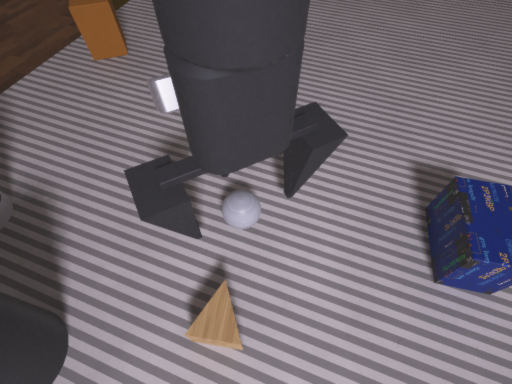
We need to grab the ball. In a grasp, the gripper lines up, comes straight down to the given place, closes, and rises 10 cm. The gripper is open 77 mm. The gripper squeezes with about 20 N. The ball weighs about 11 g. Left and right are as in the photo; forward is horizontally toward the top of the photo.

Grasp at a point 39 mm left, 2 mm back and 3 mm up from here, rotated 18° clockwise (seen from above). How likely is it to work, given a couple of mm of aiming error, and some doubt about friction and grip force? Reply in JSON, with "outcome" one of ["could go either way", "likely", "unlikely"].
{"outcome": "unlikely"}
